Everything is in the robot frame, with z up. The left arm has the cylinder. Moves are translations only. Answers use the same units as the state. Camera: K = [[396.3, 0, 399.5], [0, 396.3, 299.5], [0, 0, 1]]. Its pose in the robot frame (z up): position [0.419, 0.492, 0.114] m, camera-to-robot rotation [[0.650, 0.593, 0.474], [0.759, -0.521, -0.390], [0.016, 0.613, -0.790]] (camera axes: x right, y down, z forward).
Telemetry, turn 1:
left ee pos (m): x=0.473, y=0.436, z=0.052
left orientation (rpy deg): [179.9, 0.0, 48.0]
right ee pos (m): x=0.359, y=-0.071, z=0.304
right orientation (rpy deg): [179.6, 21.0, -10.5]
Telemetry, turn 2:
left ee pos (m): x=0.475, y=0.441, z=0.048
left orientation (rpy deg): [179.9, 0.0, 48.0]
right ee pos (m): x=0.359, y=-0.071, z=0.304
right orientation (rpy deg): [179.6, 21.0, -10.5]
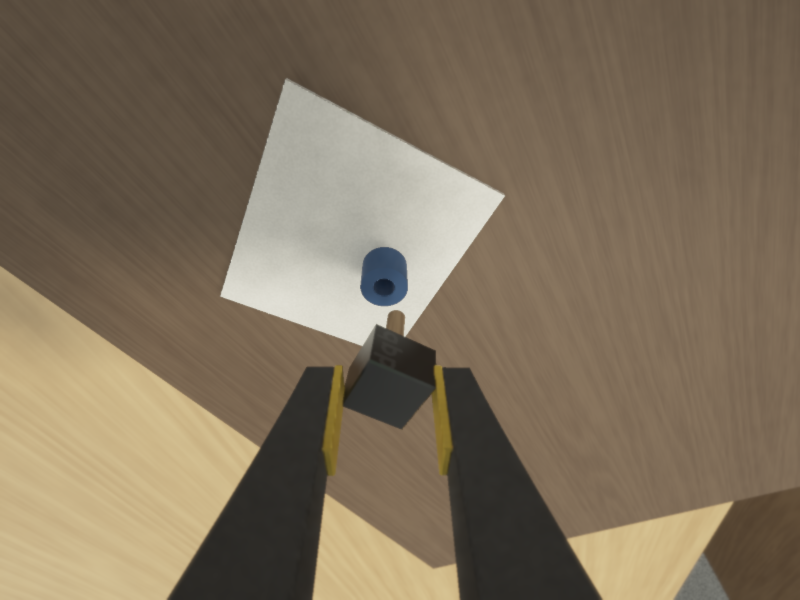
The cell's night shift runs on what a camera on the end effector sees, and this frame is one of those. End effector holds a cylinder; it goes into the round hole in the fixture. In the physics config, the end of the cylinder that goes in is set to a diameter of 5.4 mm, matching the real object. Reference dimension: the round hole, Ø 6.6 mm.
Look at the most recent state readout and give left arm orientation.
[179.9, 0.0, 48.0]
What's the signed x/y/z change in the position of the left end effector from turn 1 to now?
x=0.002, y=0.005, z=-0.004
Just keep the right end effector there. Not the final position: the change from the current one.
x=0.000, y=0.000, z=0.000
